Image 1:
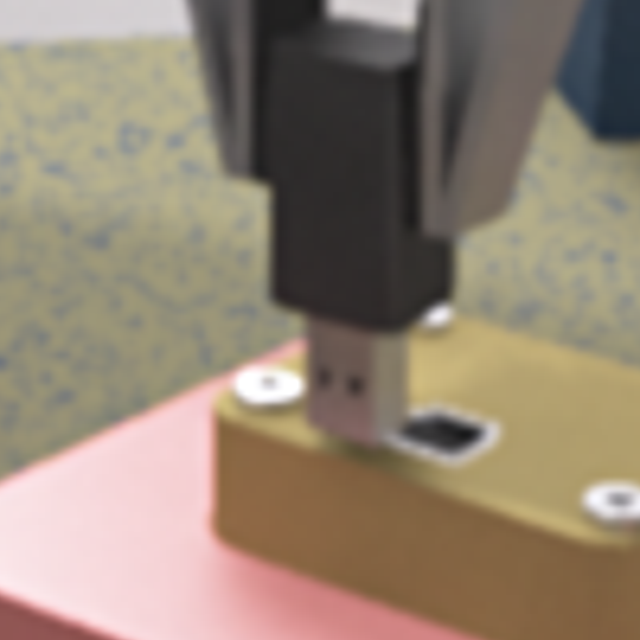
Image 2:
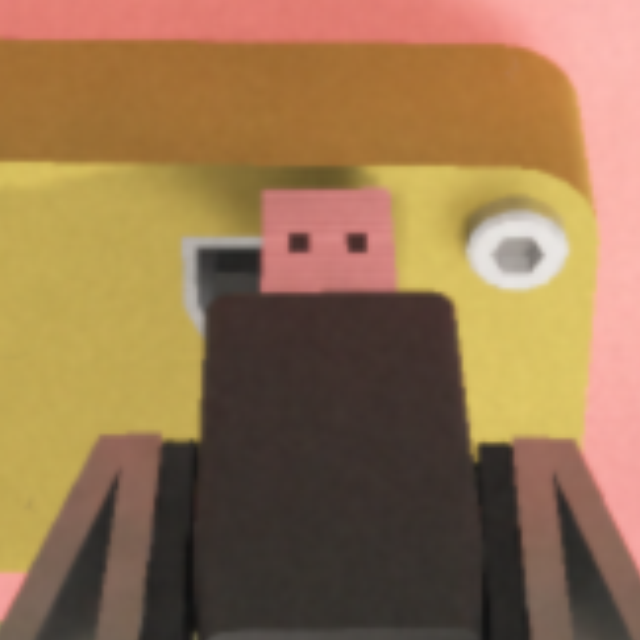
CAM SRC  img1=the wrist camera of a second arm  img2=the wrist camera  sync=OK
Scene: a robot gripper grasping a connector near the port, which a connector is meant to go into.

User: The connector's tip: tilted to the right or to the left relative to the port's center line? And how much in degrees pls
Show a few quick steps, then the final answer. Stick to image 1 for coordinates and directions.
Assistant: Tip at (363, 424)
30 mm back along its center line: (361, 113)
If it were straight, that would be at (380, 111)
The difference has a component of 18.8 px to the left
At about 11.33 px/mm, that's 18.8 / 11.33 = 1.7 mm
Its tail end leans asin(1.7 / 30) = 3° that way, so its tip points to the right
Answer: 3° right
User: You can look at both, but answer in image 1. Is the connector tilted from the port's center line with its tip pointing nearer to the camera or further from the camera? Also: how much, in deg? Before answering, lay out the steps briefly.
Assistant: If it were straight, the connector would be seen about 66° from end-on
It's seen about 65° from end-on
Its tail end leans 66 - 65 = 1° nearer to the camera, so its tip points further from the camera
Answer: 1° further
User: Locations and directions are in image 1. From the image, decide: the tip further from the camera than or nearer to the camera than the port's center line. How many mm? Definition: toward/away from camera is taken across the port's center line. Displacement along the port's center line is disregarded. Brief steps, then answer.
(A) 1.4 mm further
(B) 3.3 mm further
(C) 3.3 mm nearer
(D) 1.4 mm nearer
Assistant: Image 1: tip at (363, 424), port at (439, 432)
Image 2: tip at (325, 233), port at (263, 294)
Let g be the gap along the axis, d the offset away from image 1's camera, and s the offset to the right in image 1
s ≈ -7.2 mm
In image 1 it looks 0.3 mm out along the axis: 0.92 g + 0.4 d + 0.01 s = 0.3
In image 2 it looks 3.8 mm across the axis (right is positive): 0.59 d - 0.8 s = 3.8
Solving: g = 1.8 mm, d = -3.3 mm
Answer: C
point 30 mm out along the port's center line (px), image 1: (460, 123)
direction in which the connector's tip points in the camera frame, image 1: [0.04, 0.84, 0.54]
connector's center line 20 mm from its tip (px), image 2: (333, 458)
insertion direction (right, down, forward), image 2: [0.00, -0.46, 0.89]
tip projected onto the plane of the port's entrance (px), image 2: (326, 215)
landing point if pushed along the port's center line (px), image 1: (362, 442)
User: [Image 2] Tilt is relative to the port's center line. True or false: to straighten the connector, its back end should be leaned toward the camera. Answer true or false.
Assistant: false
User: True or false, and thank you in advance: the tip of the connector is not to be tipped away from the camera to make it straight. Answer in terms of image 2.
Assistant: True
